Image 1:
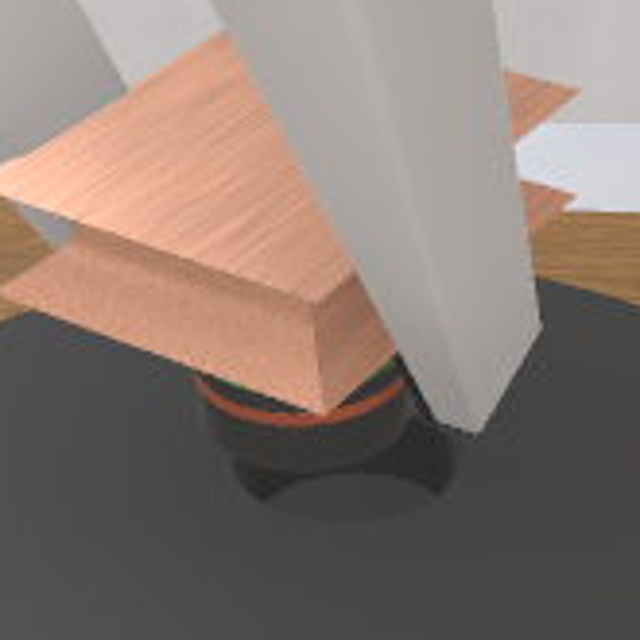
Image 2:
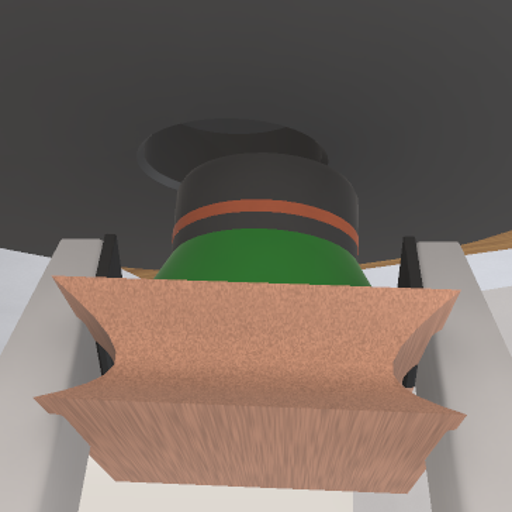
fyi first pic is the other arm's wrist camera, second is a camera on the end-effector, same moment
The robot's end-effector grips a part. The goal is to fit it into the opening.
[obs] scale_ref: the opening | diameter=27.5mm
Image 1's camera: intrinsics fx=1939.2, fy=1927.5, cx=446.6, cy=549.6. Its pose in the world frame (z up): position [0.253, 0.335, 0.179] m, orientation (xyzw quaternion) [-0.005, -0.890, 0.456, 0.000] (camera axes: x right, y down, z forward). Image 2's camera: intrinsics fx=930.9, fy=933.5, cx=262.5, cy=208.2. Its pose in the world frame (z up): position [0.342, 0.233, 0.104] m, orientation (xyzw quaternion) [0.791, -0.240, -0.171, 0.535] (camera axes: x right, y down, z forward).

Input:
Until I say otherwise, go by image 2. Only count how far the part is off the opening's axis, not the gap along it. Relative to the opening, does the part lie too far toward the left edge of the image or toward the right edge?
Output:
It lies too far toward the right edge.

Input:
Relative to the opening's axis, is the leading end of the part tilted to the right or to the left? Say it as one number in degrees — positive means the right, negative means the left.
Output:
1.9

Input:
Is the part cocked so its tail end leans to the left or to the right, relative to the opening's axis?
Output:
left

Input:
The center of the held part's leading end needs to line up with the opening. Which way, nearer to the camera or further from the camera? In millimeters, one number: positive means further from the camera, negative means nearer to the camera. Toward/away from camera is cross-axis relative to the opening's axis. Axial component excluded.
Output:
1.3

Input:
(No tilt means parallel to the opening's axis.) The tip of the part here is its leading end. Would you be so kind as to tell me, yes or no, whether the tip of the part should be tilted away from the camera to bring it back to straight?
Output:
No
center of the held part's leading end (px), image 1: (307, 410)
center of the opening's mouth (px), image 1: (349, 456)
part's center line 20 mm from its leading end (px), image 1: (297, 275)
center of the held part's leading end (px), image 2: (267, 194)
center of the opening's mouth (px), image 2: (232, 162)
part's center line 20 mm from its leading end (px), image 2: (261, 321)
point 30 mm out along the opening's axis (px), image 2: (227, 354)
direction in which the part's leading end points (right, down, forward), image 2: [0.05, -0.90, 0.43]
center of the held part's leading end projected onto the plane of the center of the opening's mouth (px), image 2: (268, 159)
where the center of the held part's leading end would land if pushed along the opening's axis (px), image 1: (309, 448)
